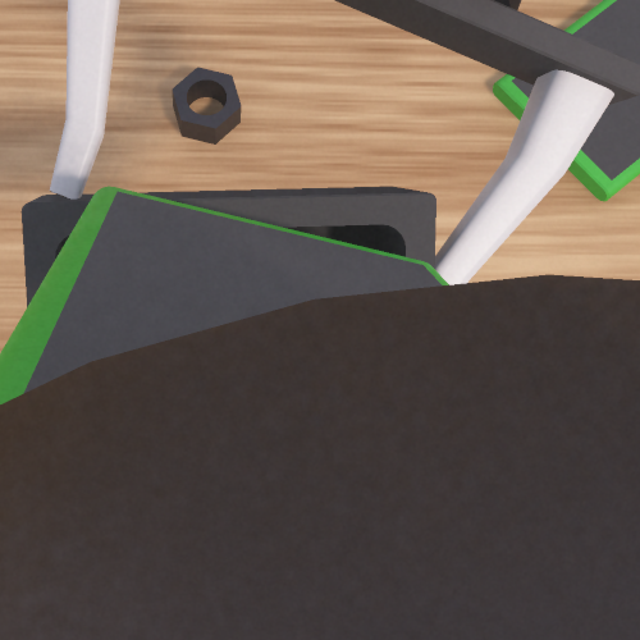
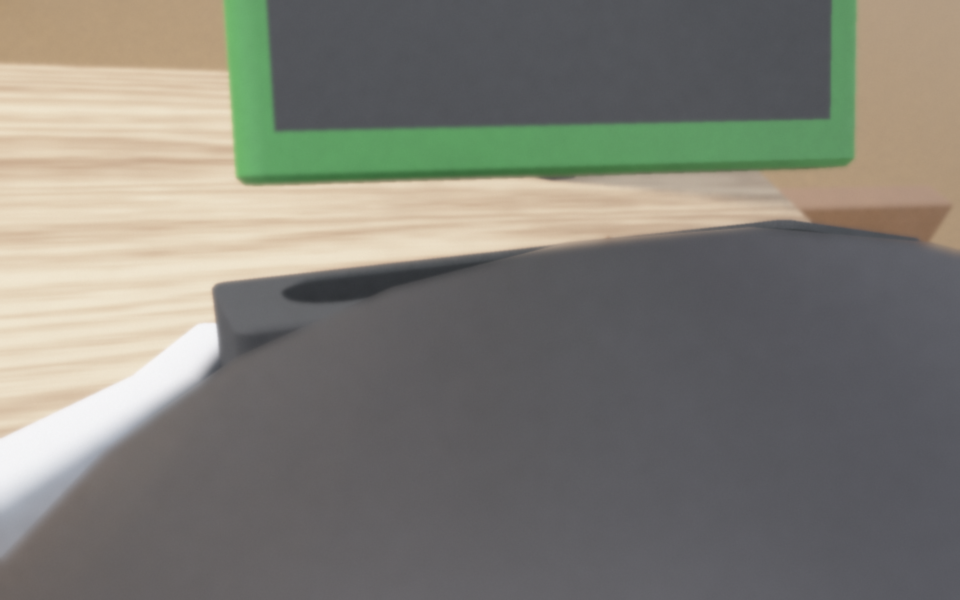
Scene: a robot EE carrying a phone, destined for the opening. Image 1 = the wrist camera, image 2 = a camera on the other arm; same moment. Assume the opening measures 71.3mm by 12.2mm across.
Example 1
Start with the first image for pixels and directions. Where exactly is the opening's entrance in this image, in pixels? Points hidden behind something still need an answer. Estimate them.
[232, 258]
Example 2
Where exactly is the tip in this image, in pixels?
[264, 246]
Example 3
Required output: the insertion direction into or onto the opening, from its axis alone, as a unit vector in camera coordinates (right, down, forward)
[-0.06, -0.22, 0.97]
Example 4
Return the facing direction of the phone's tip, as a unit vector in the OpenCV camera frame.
[-0.01, -0.33, 0.94]
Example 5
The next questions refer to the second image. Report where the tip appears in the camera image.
[556, 175]
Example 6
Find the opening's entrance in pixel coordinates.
[585, 259]
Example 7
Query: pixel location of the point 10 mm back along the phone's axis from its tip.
[554, 83]
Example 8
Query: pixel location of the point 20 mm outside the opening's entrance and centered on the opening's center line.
[583, 85]
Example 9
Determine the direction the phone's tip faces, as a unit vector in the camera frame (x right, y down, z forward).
[0.04, 0.99, 0.11]
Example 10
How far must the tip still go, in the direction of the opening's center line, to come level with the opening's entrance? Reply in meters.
0.010 m
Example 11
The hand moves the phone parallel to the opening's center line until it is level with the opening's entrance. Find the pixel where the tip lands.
[558, 269]
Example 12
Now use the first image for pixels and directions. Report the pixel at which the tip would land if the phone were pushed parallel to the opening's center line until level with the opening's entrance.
[258, 241]
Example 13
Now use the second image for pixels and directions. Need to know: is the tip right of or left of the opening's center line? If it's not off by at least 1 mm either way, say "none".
Left
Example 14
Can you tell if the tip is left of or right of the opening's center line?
Left
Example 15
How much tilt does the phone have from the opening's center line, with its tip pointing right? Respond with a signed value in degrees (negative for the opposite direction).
0
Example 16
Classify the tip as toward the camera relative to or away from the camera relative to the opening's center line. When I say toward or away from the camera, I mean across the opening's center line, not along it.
Toward
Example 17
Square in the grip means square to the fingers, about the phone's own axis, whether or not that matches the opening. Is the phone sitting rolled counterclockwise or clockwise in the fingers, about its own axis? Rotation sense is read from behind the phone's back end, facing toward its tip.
Clockwise
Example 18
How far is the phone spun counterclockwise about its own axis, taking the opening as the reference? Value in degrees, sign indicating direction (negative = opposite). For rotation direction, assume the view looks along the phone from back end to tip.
-15
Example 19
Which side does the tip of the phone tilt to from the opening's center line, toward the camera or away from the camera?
Toward
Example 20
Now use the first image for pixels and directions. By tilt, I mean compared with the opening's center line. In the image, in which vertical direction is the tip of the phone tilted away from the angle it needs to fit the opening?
Up
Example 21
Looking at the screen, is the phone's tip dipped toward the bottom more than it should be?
No
